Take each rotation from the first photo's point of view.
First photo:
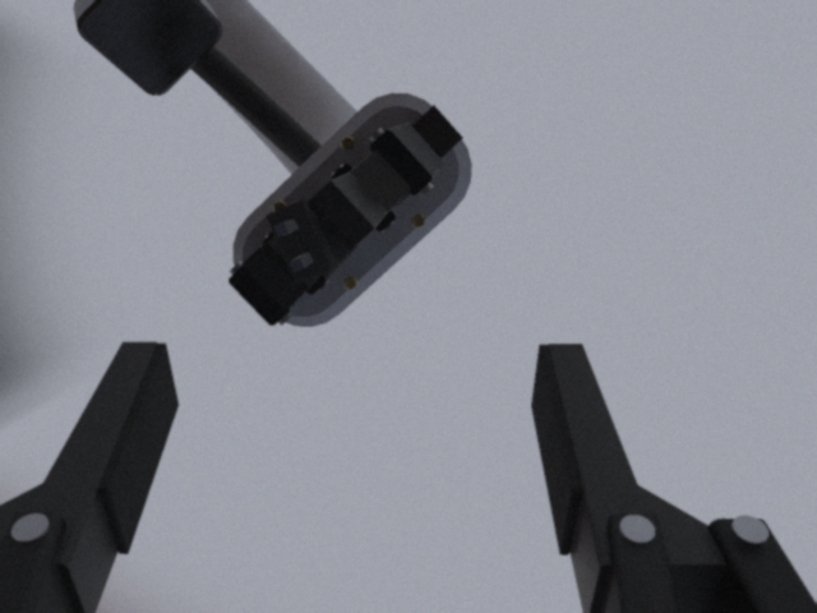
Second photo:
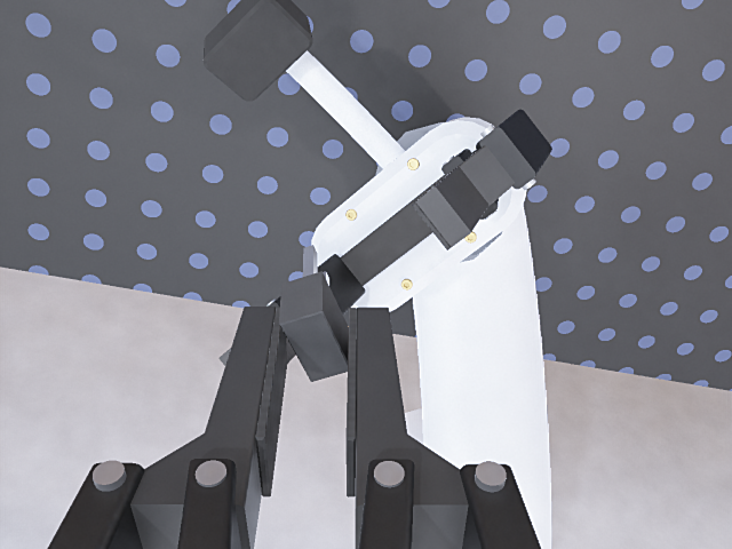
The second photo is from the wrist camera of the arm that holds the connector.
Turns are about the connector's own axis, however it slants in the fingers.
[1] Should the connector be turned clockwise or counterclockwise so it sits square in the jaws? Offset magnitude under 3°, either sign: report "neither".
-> counterclockwise

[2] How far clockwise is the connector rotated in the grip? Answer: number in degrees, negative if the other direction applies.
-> 19
